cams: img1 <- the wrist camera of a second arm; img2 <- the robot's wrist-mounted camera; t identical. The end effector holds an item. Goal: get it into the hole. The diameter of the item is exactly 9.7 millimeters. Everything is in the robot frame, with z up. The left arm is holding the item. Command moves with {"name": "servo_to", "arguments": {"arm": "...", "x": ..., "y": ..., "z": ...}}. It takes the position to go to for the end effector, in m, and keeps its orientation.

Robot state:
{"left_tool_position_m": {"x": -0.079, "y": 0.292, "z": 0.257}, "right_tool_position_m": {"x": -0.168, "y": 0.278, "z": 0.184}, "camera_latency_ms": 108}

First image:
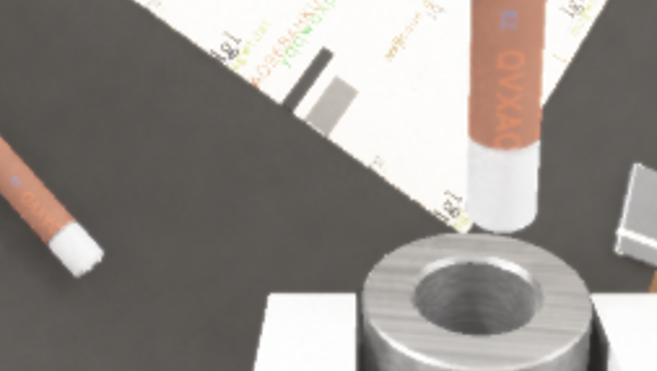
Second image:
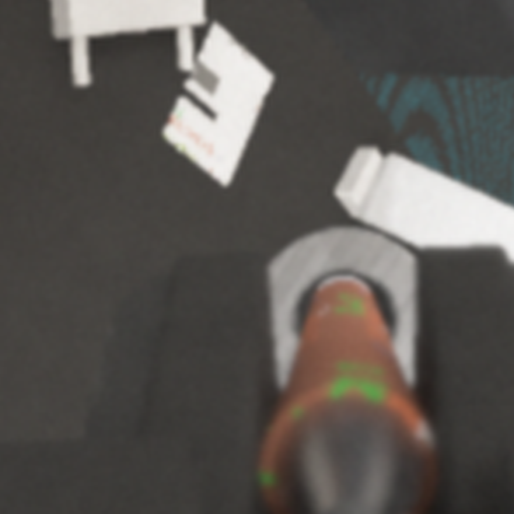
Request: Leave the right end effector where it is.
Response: {"name": "servo_to", "arguments": {"arm": "right", "x": -0.168, "y": 0.278, "z": 0.184}}
